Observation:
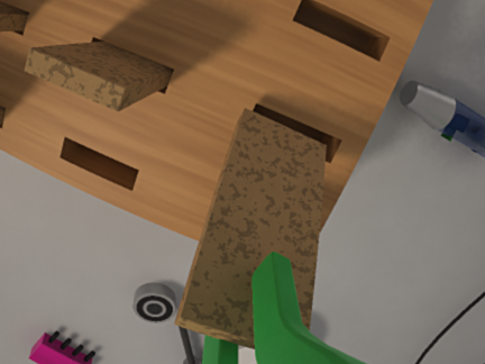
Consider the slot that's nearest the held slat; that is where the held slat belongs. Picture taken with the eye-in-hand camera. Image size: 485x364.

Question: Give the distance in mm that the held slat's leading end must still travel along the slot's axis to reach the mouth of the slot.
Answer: Hard to tell when looking along the axis: probably 0 to 10 mm. A side view would help.
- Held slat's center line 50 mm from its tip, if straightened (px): x=294, y=222
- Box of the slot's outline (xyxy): [245, 103, 342, 163]

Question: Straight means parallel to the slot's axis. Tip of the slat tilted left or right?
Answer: Right
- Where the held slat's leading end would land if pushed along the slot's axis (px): x=281, y=128
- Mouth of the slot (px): x=294, y=134
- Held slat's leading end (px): x=282, y=132
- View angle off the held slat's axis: 42.3°

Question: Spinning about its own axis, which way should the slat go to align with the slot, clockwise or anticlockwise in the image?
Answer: It should go anticlockwise.

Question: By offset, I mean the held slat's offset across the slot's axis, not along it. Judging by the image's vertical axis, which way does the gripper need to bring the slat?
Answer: Down

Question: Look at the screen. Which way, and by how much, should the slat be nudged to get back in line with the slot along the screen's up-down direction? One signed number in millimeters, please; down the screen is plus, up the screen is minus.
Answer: +1.6 mm
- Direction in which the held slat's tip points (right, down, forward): [0.15, -0.69, 0.71]

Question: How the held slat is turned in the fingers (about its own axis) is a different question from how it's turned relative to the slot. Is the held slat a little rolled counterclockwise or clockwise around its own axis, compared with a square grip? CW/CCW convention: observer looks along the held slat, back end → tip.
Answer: Counterclockwise
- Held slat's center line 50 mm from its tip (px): x=245, y=318

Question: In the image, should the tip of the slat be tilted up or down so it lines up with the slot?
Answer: down

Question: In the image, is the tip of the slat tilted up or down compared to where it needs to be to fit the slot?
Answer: up
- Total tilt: 29.2°
